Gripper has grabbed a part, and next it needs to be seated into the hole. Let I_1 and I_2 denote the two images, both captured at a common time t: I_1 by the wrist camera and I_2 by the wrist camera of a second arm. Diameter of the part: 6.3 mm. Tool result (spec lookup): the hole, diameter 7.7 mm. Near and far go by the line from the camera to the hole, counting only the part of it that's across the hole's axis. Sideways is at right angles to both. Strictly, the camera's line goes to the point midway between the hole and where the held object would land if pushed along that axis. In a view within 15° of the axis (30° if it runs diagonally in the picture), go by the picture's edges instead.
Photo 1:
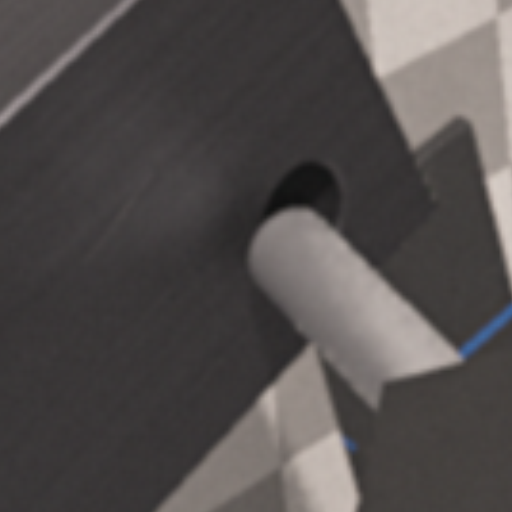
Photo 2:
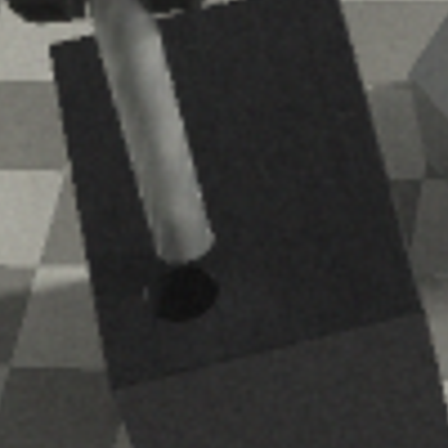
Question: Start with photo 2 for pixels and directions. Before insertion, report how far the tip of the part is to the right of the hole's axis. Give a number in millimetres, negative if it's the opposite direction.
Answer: 2.0
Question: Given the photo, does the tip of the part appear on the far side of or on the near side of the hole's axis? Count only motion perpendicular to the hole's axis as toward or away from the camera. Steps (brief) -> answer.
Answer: Photo 2: tip at (185, 248), hole at (181, 292)
Photo 1: tip at (285, 247), hole at (304, 214)
Let g be the gap along the axis, d the offset away from photo 2's camera, and s the offset to the right in photo 2
s ≈ 2.0 mm
In photo 2 it looks 4.5 mm out along the axis: 0.66 g + 0.75 d = 4.5
In photo 1 it looks -0.3 mm out along the axis: 0.71 g - 0.26 d - 0.65 s = -0.3
Solving: g = 2.7 mm, d = 3.6 mm
Answer: Far side
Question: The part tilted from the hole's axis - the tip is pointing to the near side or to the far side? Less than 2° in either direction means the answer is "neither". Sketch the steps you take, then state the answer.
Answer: Tip at (185, 248)
30 mm back along its center line: (120, 10)
If it were straight, that would be at (118, 55)
The difference has a component of 48.3 px to the far side
At about 6.98 px/mm, that's 48.3 / 6.98 = 6.9 mm
Its back end leans asin(6.9 / 30) = 13° that way, so its tip points to the near side
Answer: Near side
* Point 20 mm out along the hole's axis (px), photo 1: (489, 305)
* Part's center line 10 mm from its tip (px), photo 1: (349, 313)
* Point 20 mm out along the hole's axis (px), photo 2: (138, 171)
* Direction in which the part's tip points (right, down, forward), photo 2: [0.11, 0.73, 0.68]
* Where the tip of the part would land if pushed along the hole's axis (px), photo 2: (190, 264)
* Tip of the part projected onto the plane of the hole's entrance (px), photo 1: (262, 235)
